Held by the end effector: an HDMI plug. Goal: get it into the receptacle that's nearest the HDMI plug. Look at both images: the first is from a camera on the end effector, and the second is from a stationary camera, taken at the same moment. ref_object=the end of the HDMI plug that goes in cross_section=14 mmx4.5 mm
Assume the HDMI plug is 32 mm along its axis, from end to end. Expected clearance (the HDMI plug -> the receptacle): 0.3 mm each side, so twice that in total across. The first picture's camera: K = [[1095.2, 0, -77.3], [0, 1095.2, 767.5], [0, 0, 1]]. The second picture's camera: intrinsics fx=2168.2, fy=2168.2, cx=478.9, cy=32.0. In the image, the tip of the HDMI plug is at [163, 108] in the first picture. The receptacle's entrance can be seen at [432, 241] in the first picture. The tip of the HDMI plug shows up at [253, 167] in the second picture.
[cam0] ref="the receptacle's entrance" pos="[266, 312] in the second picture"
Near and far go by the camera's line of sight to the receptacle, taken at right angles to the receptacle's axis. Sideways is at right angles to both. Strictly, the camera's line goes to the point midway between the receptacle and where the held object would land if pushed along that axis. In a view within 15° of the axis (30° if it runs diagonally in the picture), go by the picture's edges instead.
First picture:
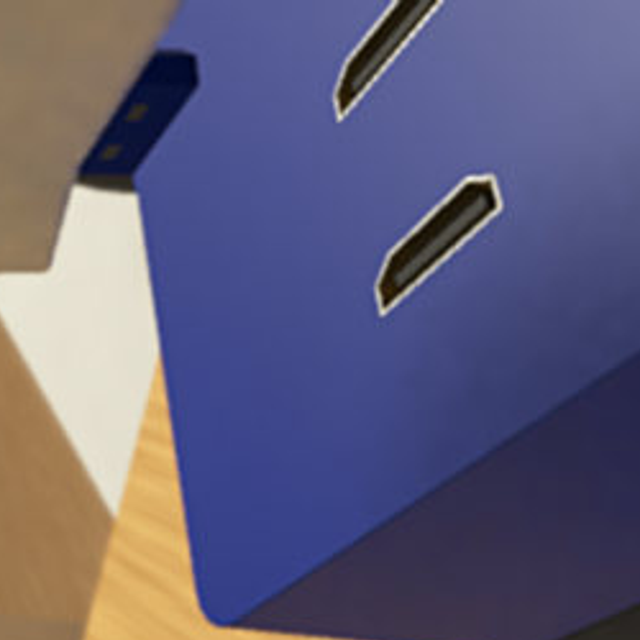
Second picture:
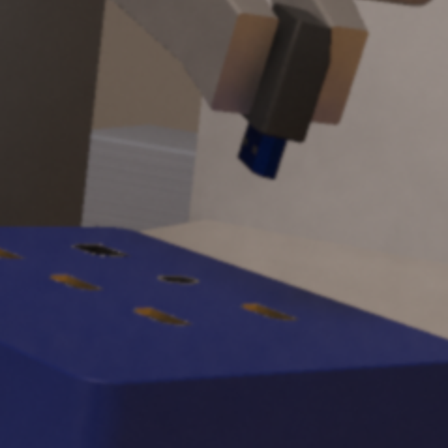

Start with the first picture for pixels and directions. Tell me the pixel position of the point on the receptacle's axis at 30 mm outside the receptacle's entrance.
[174, 169]
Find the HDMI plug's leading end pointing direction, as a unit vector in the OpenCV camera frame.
[0.97, -0.11, 0.21]
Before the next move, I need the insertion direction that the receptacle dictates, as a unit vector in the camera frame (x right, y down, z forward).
[0.93, 0.04, 0.36]
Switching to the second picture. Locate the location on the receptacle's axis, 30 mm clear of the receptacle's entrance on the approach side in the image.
[283, 165]
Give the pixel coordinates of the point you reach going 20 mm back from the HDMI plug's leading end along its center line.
[284, 73]
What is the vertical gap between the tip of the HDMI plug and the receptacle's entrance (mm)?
29.6
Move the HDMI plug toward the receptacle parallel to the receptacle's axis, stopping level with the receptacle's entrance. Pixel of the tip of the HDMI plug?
[237, 314]
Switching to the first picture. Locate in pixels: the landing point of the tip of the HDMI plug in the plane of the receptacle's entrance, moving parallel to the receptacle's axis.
[414, 183]
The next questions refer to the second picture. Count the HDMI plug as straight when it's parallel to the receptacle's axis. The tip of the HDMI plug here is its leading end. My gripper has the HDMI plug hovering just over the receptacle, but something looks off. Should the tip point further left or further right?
Further right.
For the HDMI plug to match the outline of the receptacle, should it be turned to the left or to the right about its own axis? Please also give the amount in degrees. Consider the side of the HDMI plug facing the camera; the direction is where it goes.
16 degrees right
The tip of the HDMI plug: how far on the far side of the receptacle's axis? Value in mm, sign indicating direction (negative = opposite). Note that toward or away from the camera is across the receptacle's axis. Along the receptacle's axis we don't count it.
-4.8
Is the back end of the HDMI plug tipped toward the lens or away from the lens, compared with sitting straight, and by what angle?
Toward the lens, 5°
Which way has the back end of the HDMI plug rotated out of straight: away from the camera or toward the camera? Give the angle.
Toward the camera, 5°
